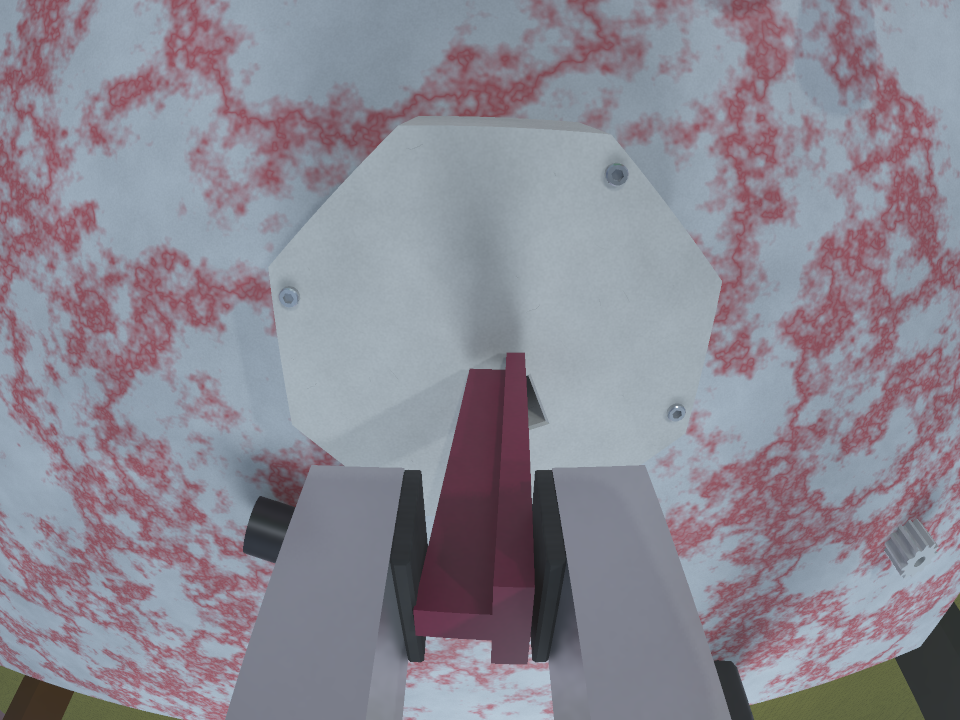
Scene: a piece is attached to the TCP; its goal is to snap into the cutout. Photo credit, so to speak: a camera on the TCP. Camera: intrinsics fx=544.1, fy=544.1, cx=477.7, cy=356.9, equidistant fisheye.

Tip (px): x=496, y=377
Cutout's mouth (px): x=509, y=409
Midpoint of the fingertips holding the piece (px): x=478, y=527
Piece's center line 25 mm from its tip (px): x=493, y=417
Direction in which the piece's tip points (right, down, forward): [0.06, -0.32, 0.95]
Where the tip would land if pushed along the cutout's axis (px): x=496, y=370
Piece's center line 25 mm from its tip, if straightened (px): x=499, y=433
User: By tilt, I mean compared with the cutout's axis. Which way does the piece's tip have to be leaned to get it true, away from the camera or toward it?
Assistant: Toward
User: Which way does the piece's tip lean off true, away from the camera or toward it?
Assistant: Away
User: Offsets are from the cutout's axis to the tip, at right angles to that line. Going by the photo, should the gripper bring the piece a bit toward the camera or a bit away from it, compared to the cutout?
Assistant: A bit away from the camera, 13 mm.
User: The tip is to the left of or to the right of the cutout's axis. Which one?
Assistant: Left
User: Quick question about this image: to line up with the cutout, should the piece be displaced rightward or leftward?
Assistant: It should be displaced rightward.
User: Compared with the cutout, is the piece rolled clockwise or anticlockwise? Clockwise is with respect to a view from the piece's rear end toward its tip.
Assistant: Clockwise
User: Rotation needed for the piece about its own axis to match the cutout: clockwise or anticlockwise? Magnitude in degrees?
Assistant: 21° anticlockwise
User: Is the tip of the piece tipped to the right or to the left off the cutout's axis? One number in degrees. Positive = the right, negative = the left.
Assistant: 3
